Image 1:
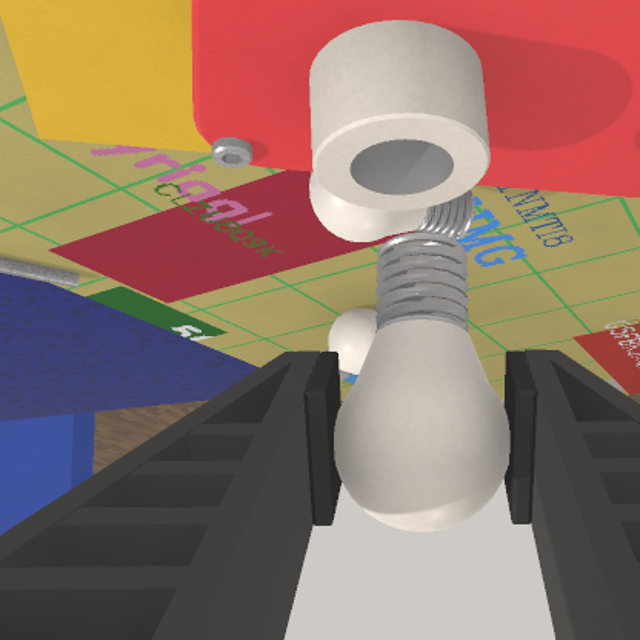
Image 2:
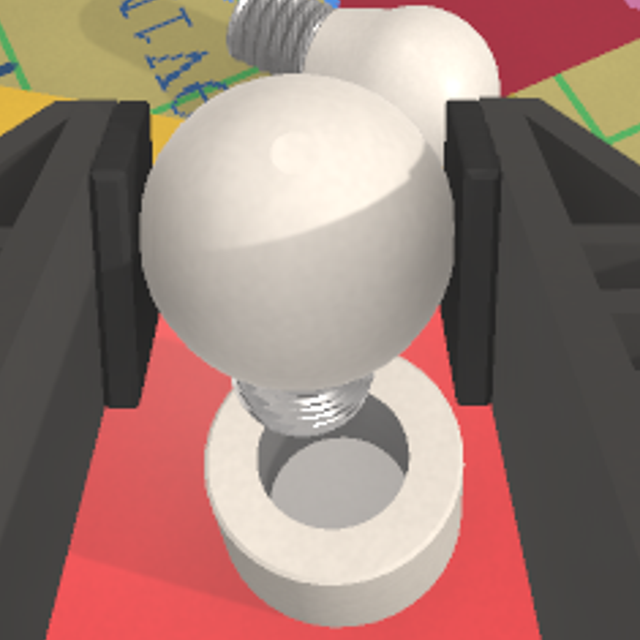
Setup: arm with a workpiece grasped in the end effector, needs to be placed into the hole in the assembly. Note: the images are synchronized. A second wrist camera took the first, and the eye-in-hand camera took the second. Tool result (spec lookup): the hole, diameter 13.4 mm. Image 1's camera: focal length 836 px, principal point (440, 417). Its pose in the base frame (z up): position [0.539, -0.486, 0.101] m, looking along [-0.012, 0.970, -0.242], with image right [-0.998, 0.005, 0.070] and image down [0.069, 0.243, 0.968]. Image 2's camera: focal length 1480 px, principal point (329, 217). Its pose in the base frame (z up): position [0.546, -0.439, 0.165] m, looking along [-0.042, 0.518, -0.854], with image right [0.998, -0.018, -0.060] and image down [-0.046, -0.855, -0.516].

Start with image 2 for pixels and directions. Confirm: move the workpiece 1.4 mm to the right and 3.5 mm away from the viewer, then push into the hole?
Not yet. That move goes the wrong way. Tilt the workpiece's tail end 3 degrees to the left and 4 degrees away from the viewer, pivoting on its leading end. Move the workpiece 1.4 mm to the right and 3.5 mm toward the viewer. Then slide it straight in.
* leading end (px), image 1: (422, 253)
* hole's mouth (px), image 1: (402, 168)
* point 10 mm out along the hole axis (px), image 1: (406, 240)
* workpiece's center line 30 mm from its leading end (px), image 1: (422, 479)
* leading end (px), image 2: (302, 371)
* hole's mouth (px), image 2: (332, 455)
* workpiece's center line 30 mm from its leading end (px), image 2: (296, 199)
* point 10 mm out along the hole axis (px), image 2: (325, 409)
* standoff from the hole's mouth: 10.5 mm
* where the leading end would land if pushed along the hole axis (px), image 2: (311, 422)
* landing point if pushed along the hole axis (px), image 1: (417, 180)

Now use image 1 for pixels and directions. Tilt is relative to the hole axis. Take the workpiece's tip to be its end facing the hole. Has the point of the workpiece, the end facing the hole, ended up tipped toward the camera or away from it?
Away from it

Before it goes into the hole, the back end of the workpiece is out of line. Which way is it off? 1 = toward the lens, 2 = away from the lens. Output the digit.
1

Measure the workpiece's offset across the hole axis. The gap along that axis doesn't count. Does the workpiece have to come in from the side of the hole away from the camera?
Yes
